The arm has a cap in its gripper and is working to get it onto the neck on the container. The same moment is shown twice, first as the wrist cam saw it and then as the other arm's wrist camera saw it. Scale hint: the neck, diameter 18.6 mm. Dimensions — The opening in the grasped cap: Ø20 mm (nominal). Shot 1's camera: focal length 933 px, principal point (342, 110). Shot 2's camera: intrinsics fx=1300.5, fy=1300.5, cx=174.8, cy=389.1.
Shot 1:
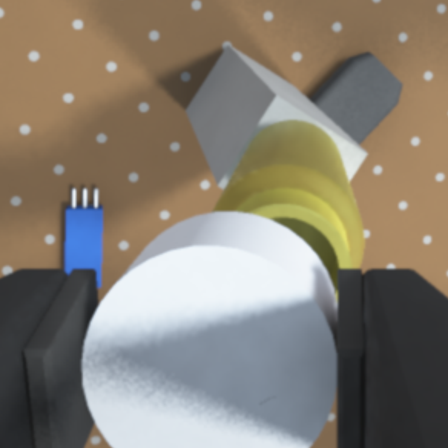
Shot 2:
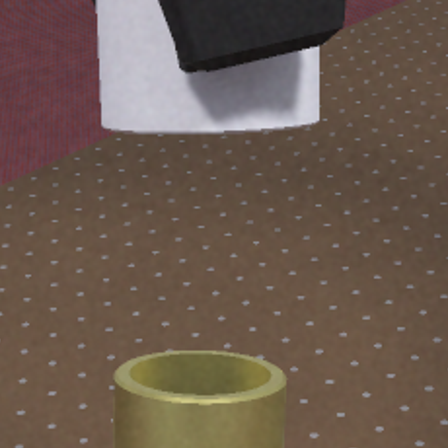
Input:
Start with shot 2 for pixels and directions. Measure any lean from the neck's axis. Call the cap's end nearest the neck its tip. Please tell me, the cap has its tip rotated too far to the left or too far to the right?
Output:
Too far to the right.

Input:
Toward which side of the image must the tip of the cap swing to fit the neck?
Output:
Left

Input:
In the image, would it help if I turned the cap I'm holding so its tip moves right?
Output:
No

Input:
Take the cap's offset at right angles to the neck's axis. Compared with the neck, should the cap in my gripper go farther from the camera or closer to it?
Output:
It should go closer to the camera.

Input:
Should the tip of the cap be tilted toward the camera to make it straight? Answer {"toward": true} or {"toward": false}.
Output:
{"toward": false}

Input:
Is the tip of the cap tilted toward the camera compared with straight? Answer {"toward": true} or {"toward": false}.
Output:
{"toward": true}
